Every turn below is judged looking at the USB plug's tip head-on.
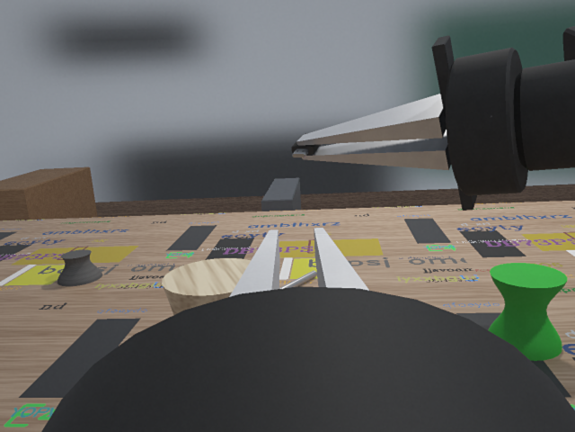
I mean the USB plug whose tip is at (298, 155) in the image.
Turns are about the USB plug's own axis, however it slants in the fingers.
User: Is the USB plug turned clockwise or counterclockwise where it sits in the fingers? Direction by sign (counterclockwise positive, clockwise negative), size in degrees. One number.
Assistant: -9
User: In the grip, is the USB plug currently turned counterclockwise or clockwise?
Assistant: Clockwise
